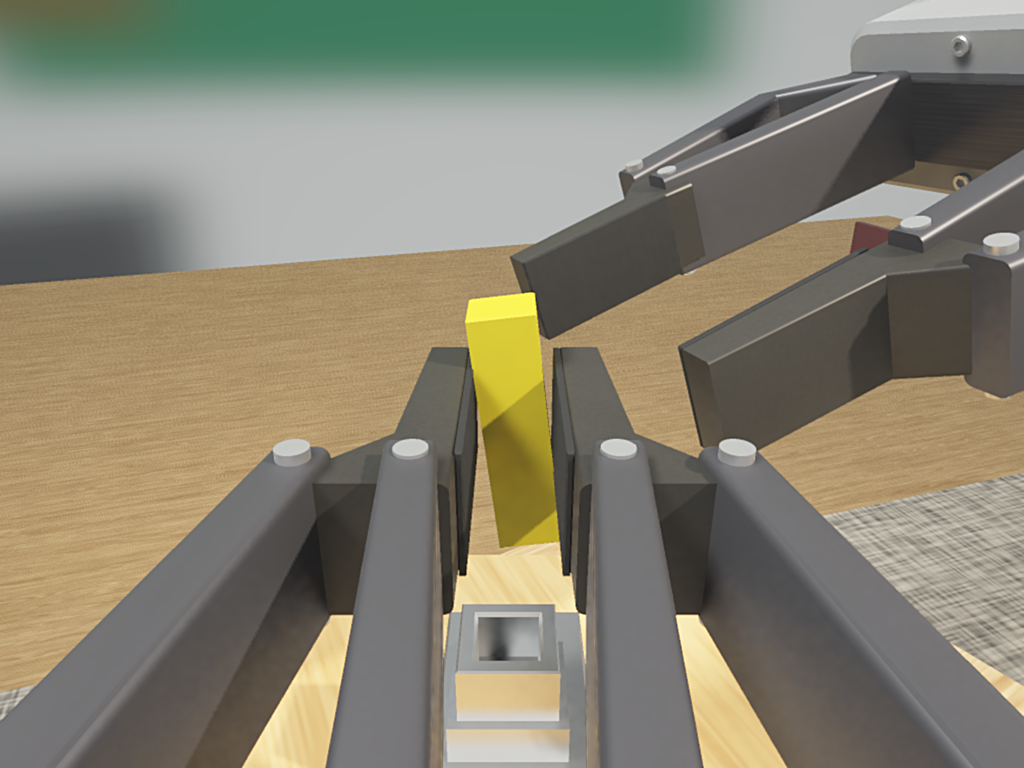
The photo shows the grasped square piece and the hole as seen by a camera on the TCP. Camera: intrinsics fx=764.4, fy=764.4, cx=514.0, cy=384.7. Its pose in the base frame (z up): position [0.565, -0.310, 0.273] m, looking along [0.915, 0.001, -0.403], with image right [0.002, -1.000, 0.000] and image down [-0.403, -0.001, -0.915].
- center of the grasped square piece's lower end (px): x=530, y=527
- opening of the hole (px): x=508, y=635
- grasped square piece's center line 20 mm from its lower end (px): x=518, y=437
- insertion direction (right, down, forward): [0.00, 0.92, 0.40]
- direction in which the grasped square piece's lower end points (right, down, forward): [0.12, 0.91, 0.40]
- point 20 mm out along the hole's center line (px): x=507, y=553
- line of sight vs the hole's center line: 48 degrees
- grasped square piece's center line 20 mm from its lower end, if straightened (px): x=531, y=436
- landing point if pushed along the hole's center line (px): x=529, y=617
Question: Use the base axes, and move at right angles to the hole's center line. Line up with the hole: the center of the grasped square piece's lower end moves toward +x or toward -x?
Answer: -x
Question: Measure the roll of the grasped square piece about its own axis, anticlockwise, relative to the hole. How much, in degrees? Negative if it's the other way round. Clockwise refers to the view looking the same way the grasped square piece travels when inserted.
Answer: 0
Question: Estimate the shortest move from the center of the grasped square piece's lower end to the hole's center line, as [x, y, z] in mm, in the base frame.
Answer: [-5.2, 4.3, 0.0]
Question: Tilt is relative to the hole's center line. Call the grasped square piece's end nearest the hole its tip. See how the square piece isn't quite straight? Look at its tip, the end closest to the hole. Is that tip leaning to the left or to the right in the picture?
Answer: Right
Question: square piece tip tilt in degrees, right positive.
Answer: 7
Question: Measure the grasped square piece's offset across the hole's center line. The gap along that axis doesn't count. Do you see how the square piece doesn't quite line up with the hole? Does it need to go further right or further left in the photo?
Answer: It needs to go further left.
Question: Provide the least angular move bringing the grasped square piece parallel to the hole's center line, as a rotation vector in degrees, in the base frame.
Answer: [7, 0, 0]
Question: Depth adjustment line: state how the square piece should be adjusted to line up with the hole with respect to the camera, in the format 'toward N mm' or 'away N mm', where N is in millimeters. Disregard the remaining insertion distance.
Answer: toward 5.3 mm
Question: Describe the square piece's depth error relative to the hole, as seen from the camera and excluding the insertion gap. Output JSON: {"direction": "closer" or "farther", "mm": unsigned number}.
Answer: {"direction": "farther", "mm": 5.3}
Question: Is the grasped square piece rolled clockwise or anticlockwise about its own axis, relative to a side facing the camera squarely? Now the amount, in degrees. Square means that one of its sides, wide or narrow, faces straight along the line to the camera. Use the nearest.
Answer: 3 degrees clockwise
